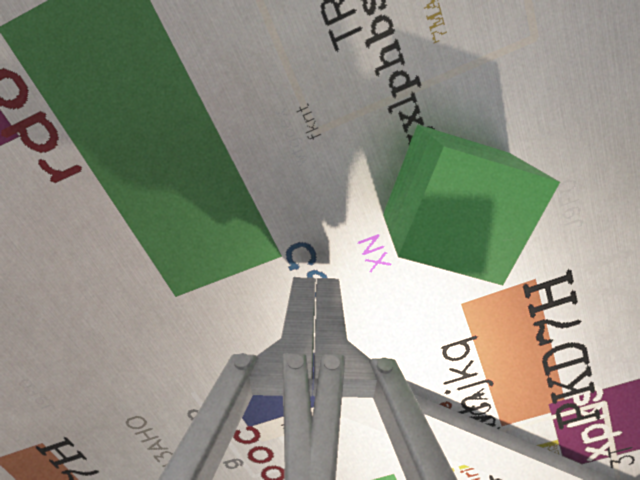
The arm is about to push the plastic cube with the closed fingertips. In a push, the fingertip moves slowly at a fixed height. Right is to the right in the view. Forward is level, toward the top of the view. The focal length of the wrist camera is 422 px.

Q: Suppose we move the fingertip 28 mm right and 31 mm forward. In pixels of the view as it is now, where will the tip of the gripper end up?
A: [400, 207]

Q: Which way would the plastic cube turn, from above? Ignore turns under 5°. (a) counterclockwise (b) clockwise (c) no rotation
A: b
